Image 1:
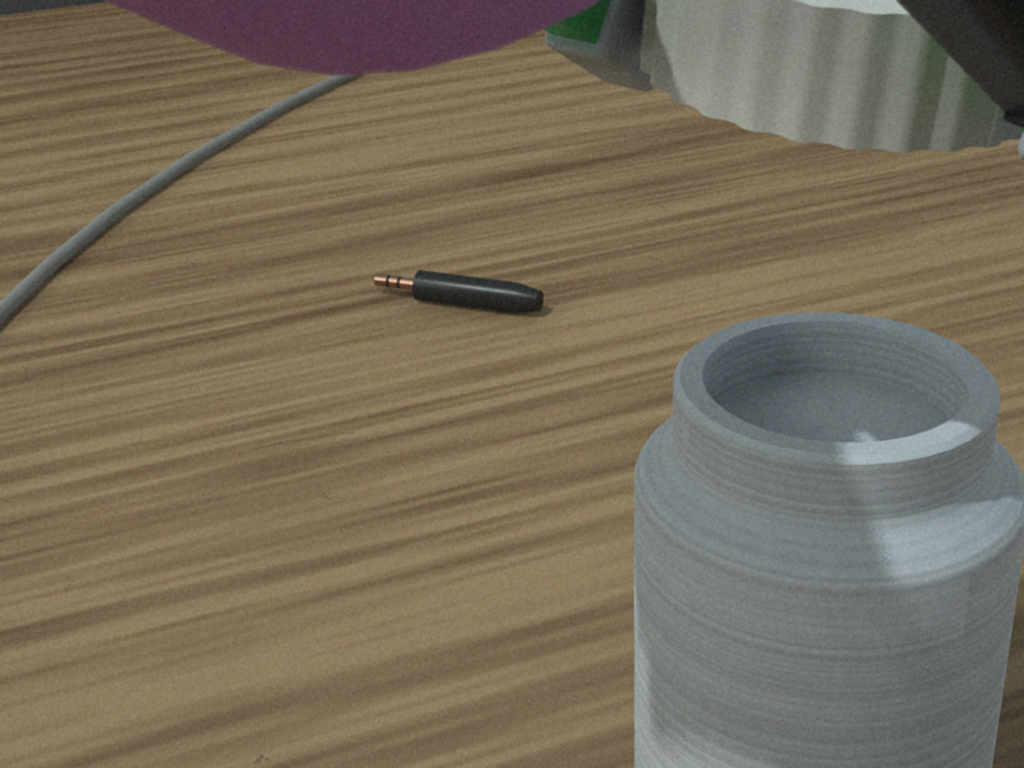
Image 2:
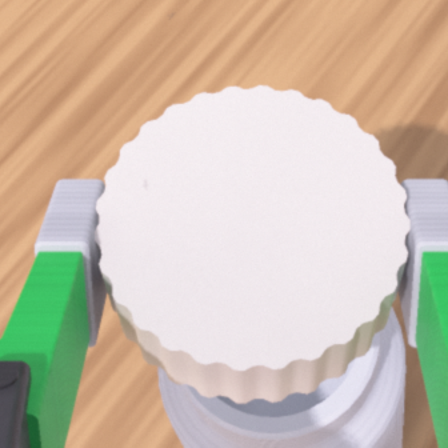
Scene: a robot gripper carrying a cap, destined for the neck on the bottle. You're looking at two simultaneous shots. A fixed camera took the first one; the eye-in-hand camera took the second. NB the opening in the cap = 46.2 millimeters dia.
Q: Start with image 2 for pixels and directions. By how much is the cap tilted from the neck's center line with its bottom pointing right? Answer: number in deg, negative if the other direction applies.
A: -6

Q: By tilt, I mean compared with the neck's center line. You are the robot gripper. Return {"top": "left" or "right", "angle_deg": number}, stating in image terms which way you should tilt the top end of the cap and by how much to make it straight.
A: {"top": "left", "angle_deg": 6}

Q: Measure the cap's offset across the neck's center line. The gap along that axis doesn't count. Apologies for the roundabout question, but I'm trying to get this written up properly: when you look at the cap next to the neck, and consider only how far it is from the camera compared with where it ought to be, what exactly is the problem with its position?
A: It's too close to the camera

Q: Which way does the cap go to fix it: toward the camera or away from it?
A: Away from the camera, 3.7 mm.
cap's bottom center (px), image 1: (845, 75)
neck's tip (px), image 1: (833, 377)
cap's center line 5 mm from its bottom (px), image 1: (852, 35)
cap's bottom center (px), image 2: (252, 254)
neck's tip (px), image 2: (273, 328)
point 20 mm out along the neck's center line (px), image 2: (264, 289)
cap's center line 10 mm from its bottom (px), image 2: (252, 228)
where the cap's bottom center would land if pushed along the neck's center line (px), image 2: (274, 345)
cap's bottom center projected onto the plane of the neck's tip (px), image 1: (824, 388)
